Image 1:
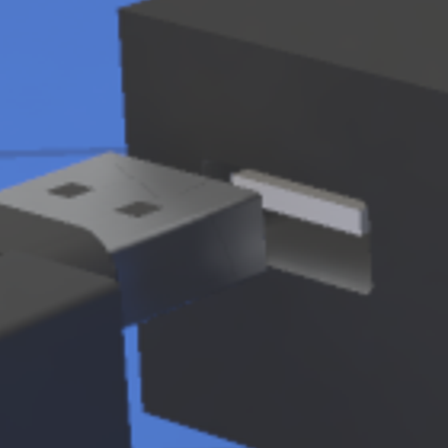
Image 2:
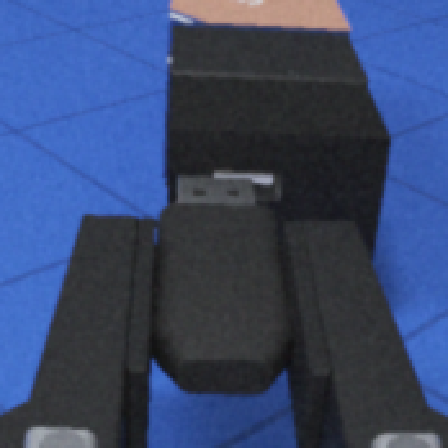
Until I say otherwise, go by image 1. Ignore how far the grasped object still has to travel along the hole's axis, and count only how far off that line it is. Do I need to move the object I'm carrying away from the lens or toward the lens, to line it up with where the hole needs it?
I need to move it toward the lens.
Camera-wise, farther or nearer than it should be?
Farther
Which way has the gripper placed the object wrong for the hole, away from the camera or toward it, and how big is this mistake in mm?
Away from the camera, 4 mm.
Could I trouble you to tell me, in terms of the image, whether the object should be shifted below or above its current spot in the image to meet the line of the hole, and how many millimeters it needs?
Below, 2 mm
